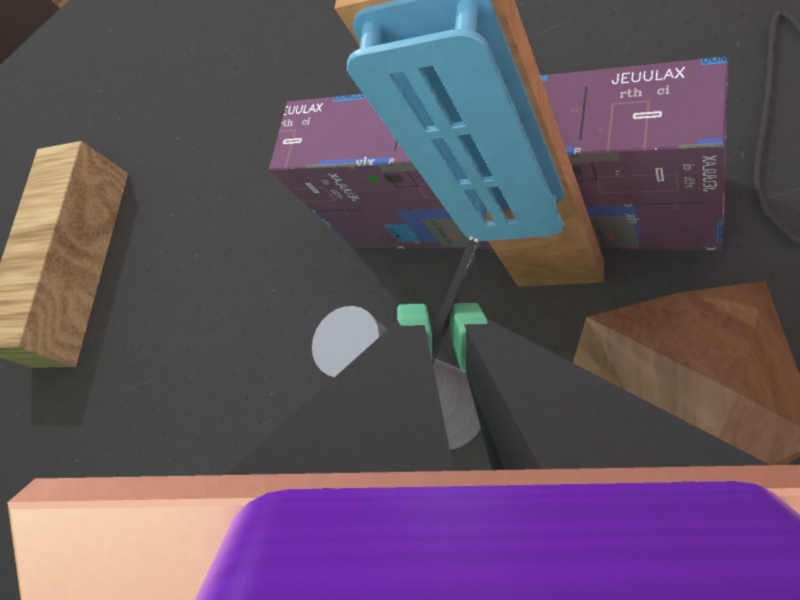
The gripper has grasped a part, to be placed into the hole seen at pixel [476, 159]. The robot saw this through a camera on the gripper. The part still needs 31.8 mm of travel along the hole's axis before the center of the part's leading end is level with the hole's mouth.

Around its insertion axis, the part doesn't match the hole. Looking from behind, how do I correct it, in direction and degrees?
Counter-clockwise by 22°

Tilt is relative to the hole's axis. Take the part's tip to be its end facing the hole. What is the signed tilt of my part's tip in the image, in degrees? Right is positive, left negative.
16°

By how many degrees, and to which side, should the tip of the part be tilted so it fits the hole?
16° to the left

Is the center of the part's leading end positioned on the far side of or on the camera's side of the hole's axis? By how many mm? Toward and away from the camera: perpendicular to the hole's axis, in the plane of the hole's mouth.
Camera's side, 3.8 mm

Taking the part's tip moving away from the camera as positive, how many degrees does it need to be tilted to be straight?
5°

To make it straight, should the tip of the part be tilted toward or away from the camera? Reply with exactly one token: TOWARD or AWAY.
AWAY

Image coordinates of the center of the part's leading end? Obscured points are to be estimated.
(471, 252)

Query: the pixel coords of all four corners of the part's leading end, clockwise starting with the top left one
(470, 235), (478, 238), (472, 266), (465, 263)

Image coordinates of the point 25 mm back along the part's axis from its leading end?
(438, 334)

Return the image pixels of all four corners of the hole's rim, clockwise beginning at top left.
(457, 136), (469, 134), (494, 180), (483, 181)

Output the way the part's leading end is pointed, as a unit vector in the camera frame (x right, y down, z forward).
[0.38, -0.90, 0.22]

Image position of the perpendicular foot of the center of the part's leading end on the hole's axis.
(469, 257)

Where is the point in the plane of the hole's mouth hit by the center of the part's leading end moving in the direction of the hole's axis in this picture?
(479, 152)

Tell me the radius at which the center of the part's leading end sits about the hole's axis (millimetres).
3.8 mm
